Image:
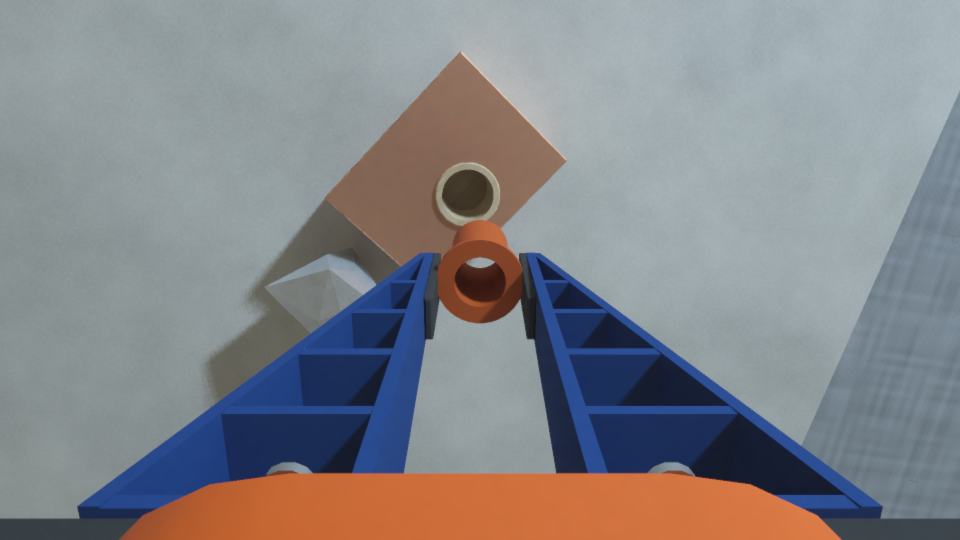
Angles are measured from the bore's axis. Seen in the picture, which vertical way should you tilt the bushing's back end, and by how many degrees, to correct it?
Up, 3.4°

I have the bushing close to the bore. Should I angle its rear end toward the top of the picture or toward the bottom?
Top

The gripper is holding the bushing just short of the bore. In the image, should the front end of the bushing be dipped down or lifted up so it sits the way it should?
down

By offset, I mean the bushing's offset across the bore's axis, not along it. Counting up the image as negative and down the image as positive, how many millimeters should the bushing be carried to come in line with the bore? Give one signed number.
-8.4 mm

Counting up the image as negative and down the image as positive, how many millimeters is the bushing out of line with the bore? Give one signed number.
+8.4 mm

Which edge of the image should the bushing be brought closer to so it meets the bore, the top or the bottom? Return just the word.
top

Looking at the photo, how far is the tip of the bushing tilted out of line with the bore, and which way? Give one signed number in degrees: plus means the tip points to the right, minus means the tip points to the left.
5.1°
